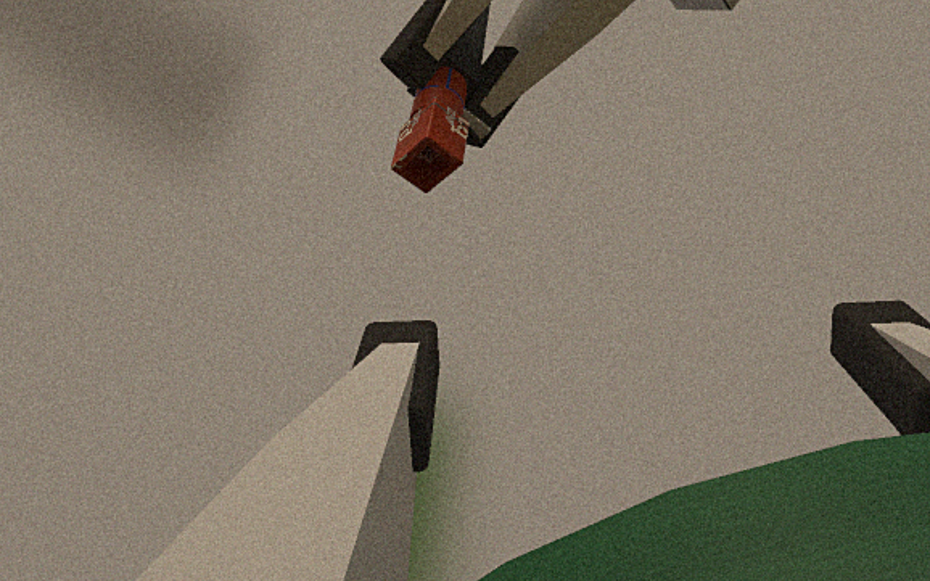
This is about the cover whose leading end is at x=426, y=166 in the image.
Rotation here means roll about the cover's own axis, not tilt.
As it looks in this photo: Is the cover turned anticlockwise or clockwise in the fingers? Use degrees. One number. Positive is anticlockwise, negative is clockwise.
11
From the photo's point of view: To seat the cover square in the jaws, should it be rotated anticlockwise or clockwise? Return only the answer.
Clockwise
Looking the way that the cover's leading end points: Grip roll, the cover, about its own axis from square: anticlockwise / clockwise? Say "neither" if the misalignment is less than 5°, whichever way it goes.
Clockwise
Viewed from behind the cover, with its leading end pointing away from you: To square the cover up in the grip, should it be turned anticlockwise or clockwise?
Anticlockwise
